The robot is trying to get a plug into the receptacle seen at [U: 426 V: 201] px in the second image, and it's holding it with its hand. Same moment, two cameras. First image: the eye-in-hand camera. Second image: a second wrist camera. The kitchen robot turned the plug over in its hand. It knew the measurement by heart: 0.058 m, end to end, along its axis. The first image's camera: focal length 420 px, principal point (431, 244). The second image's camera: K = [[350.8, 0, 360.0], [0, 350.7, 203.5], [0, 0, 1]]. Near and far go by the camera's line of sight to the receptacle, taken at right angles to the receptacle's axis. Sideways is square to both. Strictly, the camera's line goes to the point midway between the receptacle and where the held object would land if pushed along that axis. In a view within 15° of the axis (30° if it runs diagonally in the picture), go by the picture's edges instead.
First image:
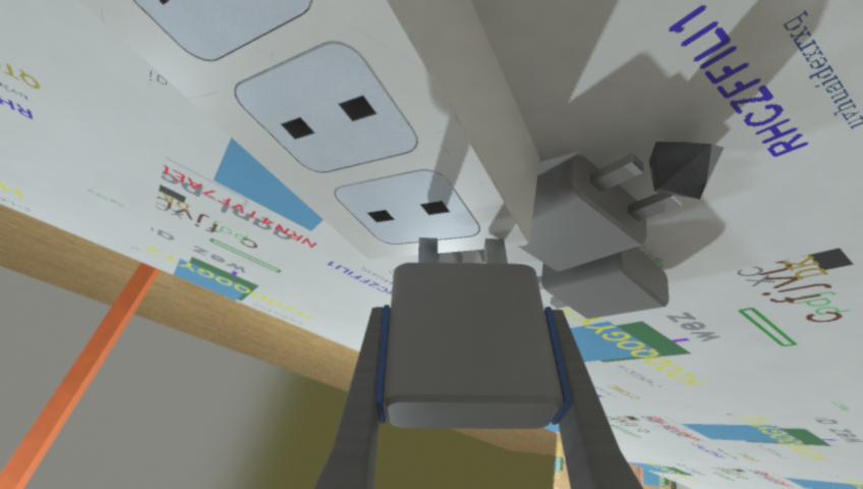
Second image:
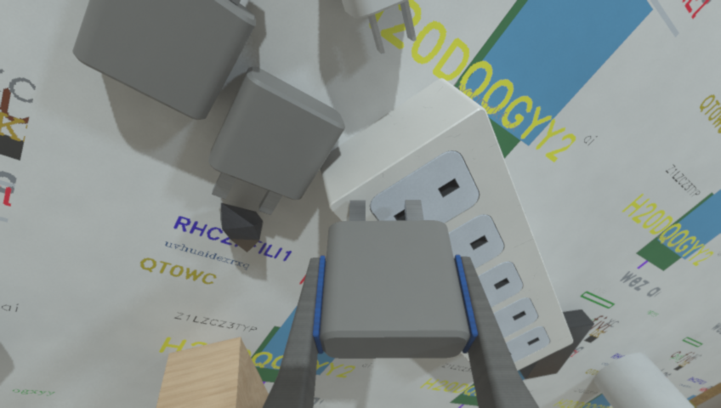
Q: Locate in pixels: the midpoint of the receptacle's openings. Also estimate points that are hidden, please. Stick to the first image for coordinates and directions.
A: (406, 212)

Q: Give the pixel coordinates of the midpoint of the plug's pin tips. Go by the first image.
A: (461, 241)

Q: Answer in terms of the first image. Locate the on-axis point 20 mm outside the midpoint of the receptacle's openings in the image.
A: (390, 264)

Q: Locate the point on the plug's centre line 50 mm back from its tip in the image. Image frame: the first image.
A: (469, 385)

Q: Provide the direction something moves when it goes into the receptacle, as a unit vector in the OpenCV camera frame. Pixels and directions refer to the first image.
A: [0.22, -0.84, 0.50]

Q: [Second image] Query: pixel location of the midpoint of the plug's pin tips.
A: (385, 202)

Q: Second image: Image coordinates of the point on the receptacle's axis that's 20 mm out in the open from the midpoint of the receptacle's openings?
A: (445, 231)

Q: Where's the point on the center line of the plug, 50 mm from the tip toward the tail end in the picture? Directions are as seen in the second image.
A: (392, 322)

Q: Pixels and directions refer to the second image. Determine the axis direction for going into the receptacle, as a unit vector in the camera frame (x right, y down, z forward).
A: [-0.21, -0.58, 0.79]

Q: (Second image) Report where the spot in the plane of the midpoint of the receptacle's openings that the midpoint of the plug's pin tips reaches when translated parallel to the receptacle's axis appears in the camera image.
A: (382, 197)

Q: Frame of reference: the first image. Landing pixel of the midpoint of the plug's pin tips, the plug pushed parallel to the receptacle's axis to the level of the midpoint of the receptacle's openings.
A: (462, 232)

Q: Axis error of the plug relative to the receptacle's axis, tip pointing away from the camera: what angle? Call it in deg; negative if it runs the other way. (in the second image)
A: -5

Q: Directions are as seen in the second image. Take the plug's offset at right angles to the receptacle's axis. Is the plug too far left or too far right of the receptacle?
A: left

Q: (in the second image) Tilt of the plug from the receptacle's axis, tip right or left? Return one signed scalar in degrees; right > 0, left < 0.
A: 16

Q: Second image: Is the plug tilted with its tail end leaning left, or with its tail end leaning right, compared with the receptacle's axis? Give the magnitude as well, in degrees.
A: Left, 16°

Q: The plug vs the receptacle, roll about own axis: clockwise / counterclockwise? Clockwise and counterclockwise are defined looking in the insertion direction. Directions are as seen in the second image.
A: Clockwise

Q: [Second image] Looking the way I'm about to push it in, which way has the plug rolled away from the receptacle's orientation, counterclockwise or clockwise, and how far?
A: Clockwise, 29°.

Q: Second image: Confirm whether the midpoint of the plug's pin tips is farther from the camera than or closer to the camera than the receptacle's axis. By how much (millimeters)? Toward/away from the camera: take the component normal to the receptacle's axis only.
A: Closer, 13 mm

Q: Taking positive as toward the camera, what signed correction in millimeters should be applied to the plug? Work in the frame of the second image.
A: -13 mm

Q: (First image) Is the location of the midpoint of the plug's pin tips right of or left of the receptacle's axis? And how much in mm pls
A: Right, 20 mm
